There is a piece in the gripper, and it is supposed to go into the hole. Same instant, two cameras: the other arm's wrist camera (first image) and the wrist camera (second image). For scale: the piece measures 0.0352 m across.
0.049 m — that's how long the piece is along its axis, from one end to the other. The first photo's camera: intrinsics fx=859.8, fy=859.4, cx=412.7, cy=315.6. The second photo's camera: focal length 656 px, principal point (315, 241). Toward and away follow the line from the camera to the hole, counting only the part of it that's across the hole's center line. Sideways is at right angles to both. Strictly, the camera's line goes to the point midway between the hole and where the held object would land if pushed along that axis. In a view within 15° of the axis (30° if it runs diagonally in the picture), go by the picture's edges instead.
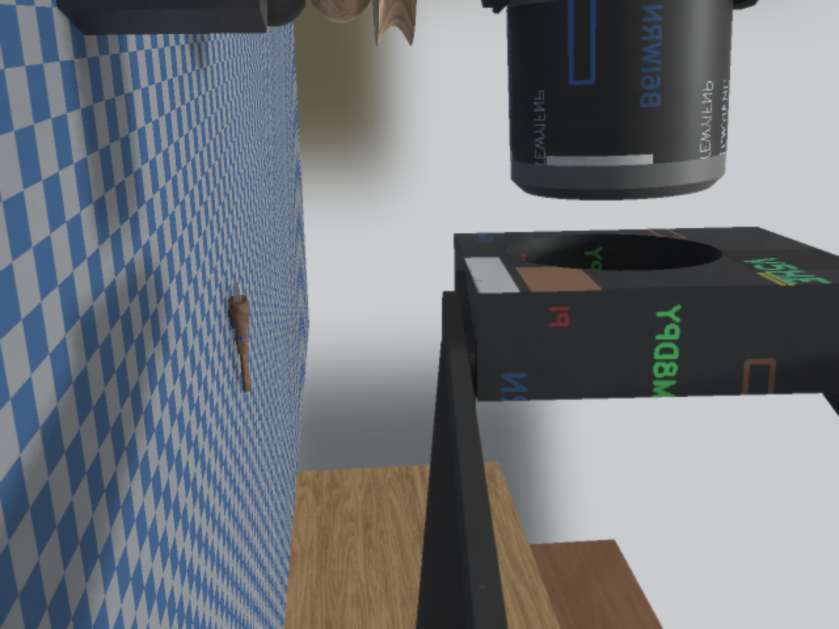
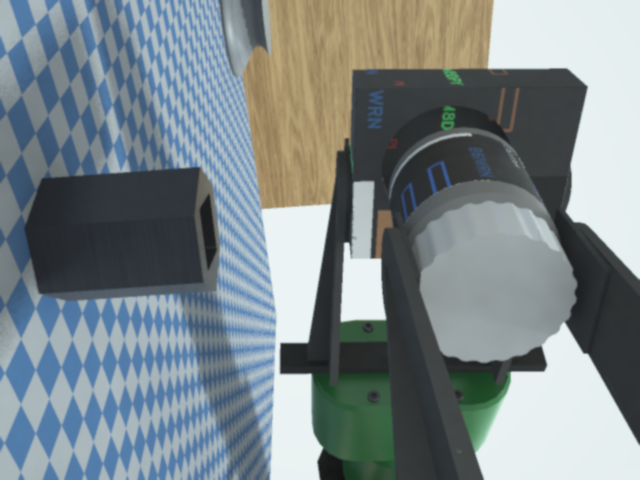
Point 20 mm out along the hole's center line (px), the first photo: (616, 132)
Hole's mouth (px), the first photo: (611, 250)
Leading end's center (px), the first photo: (614, 186)
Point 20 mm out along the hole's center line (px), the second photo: (461, 202)
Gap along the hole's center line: 11.1 mm
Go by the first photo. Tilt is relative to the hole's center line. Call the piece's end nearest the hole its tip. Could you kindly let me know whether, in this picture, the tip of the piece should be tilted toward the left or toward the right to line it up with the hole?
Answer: The tip should be tilted toward the left.
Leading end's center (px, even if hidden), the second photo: (454, 186)
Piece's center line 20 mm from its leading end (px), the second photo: (467, 226)
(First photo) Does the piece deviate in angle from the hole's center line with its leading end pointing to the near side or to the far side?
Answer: Far side
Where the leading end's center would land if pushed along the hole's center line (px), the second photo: (447, 168)
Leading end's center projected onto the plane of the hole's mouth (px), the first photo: (612, 250)
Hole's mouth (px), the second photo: (446, 168)
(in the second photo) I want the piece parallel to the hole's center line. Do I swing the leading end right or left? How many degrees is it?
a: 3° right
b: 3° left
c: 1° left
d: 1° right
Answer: b
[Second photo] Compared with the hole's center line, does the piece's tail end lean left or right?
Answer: Left
